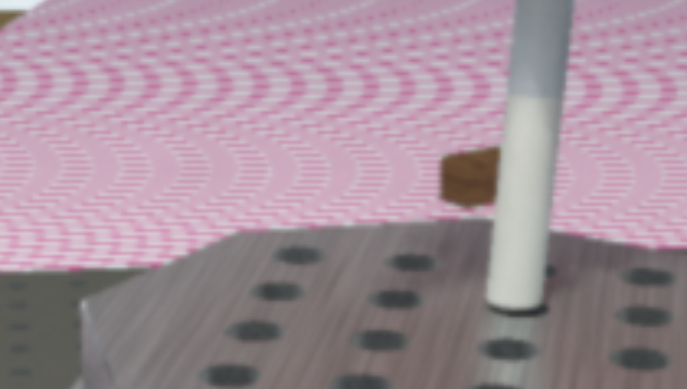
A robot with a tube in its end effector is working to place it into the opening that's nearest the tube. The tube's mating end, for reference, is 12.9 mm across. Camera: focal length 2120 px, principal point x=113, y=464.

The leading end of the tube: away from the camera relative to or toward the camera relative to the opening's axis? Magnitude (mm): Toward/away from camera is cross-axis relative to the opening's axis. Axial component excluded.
Hard to tell from this view: somewhere between 6 mm toward and 4 mm away. A closer look or another angle would help.
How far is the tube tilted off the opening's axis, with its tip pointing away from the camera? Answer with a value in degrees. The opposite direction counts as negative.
-3
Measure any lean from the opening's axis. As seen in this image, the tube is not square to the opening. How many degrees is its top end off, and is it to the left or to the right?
2 degrees, to the right
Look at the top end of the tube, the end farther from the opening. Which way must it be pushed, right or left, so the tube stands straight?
Left
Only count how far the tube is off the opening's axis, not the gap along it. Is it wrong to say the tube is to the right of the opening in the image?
Yes
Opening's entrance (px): x=519, y=307
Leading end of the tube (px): x=513, y=303
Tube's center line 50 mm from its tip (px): x=535, y=91
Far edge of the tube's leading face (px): x=513, y=296
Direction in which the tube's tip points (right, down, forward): [-0.03, 0.93, 0.36]
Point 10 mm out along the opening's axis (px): x=521, y=267
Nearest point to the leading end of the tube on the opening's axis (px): x=519, y=305
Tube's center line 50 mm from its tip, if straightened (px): x=526, y=93
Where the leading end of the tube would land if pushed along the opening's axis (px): x=513, y=305
